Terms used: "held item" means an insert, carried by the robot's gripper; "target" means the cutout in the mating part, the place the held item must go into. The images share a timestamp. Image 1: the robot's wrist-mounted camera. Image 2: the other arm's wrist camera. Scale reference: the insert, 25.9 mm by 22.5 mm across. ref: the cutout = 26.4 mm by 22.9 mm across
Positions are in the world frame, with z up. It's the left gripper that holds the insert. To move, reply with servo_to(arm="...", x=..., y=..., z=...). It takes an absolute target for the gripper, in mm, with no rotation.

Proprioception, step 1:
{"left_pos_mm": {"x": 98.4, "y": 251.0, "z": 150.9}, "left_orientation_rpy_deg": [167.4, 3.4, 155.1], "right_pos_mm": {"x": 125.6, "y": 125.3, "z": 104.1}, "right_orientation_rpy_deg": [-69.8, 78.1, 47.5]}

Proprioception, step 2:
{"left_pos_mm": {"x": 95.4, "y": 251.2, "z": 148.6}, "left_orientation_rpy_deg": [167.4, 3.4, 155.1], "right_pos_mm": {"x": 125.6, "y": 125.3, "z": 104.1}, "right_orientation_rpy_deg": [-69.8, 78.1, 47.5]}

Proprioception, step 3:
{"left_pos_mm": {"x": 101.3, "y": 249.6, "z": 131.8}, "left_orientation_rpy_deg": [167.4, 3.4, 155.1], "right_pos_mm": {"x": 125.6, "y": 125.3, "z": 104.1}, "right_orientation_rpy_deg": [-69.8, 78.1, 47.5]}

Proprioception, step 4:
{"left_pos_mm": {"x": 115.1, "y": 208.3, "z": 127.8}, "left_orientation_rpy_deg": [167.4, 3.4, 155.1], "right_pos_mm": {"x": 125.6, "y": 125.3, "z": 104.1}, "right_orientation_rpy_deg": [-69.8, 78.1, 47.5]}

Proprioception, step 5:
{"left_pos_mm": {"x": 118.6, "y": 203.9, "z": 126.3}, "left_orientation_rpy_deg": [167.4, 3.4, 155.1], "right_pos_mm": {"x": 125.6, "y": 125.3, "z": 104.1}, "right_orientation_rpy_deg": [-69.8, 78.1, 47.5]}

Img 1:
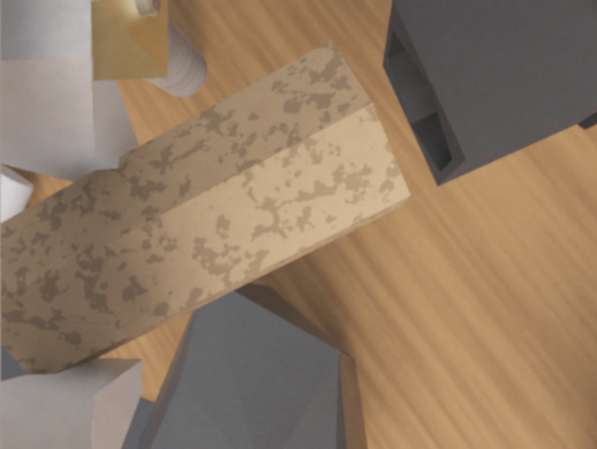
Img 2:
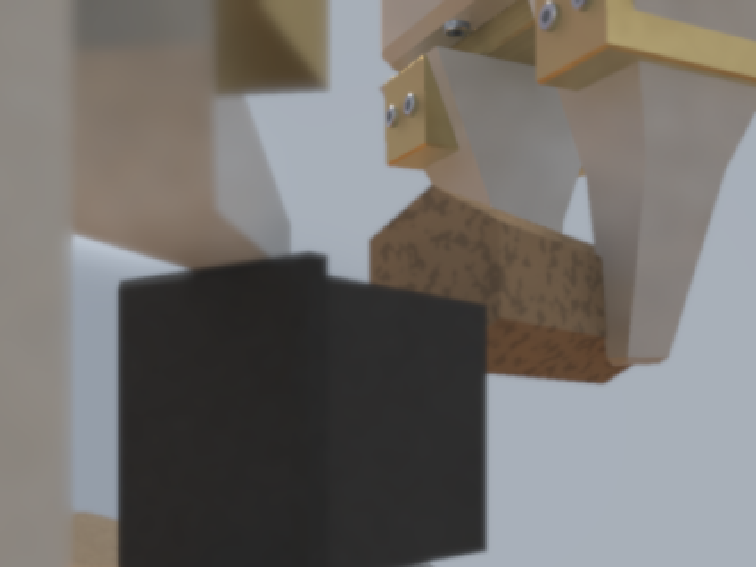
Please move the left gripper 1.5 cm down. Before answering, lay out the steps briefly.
Now at {"x": 118.6, "y": 203.9, "z": 126.3}
Move by {"x": 0.0, "y": 0.0, "z": -15.0}
x: 118.6 + 0.0 = 118.6
y: 203.9 + 0.0 = 203.9
z: 126.3 - 15.0 = 111.3
=> servo_to(arm="left", x=118.6, y=203.9, z=111.3)
